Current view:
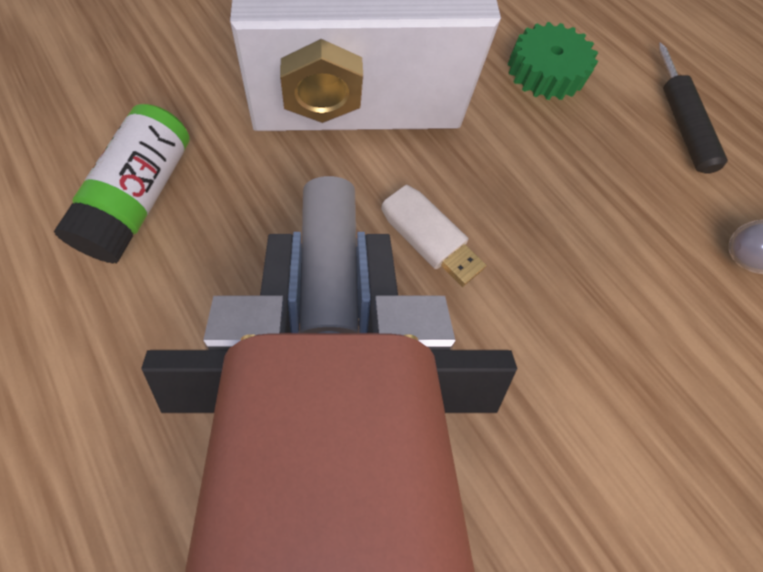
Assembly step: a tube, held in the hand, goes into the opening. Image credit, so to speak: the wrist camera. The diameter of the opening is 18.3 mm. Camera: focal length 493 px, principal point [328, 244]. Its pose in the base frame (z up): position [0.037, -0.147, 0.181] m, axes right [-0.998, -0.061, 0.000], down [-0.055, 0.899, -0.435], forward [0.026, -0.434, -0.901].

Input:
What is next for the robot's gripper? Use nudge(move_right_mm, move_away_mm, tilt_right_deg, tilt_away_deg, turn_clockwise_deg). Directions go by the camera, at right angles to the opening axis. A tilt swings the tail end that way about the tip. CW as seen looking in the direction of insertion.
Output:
nudge(-1.9, -1.0, 1, 0, 0)

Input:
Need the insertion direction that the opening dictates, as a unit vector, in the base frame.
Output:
[0.08, -1.00, 0.00]

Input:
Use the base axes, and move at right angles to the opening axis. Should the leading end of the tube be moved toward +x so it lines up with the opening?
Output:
yes

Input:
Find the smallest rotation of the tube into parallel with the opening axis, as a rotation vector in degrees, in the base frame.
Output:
[0, 0, 1]
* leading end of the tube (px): [329, 190]
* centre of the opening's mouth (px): [322, 93]
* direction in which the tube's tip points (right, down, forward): [0.00, -0.90, 0.43]
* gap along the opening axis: 42.1 mm
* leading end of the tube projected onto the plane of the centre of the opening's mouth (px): [327, 95]
